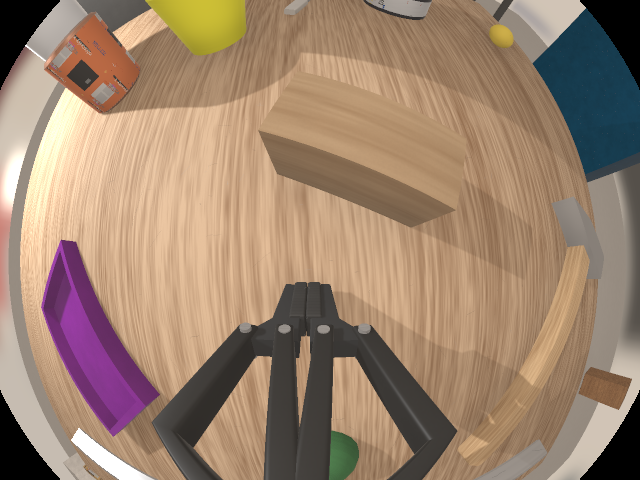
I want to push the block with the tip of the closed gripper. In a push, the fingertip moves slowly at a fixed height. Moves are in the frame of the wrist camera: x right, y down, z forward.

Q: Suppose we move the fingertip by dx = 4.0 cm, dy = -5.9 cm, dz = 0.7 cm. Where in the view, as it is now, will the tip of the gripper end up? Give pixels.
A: (377, 186)

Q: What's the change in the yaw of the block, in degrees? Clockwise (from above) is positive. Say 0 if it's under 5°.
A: -24
